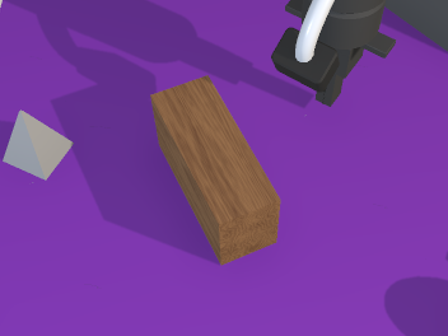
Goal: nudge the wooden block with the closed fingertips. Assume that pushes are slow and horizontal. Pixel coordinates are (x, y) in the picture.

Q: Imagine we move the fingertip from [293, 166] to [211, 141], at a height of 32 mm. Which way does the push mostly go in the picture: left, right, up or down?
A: left

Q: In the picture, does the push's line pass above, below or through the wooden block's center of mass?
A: Above it

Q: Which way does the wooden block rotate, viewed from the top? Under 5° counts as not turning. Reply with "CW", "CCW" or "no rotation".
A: CCW
